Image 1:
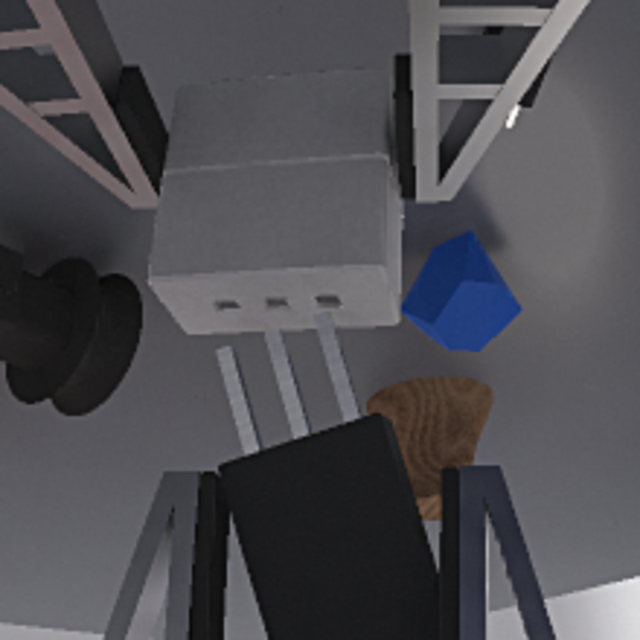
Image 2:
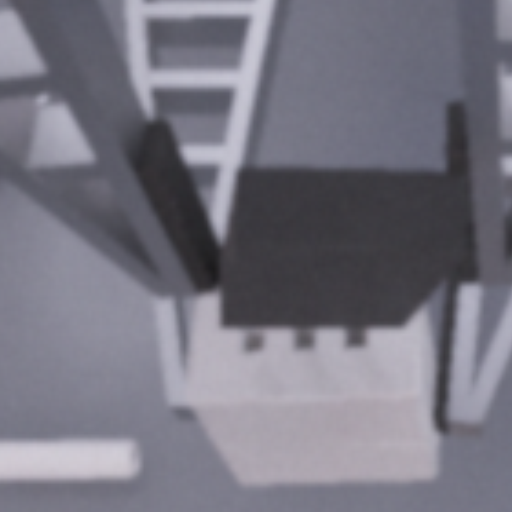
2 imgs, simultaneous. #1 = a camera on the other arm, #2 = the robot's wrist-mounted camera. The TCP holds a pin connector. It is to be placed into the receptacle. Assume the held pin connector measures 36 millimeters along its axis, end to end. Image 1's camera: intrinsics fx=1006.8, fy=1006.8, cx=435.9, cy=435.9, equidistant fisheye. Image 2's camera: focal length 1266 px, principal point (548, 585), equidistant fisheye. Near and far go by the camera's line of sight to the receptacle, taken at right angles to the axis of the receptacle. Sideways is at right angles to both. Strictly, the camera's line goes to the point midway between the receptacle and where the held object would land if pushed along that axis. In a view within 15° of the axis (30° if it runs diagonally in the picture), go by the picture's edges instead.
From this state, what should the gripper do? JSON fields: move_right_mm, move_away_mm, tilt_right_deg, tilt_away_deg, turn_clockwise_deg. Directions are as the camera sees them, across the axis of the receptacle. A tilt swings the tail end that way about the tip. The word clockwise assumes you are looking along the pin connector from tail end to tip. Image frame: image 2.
{"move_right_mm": 0.0, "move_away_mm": -0.1, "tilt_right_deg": -10, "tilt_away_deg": 19, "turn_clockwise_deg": 4}

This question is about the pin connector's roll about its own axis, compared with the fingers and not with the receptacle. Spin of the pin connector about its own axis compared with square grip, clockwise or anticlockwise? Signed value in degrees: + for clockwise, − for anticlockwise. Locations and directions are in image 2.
-2
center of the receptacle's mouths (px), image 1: (276, 304)
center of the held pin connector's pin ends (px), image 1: (273, 331)
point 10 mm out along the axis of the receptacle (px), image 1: (269, 399)
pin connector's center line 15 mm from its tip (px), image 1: (316, 480)
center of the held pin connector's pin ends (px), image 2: (298, 324)
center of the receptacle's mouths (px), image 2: (303, 339)
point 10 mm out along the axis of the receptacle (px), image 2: (285, 290)
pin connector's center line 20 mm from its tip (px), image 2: (324, 267)
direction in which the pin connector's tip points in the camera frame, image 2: [-0.30, 0.03, 0.95]
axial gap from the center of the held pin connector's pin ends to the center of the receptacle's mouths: 3 mm
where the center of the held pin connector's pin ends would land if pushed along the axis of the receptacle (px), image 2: (303, 337)
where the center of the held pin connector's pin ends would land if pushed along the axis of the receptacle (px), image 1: (275, 303)
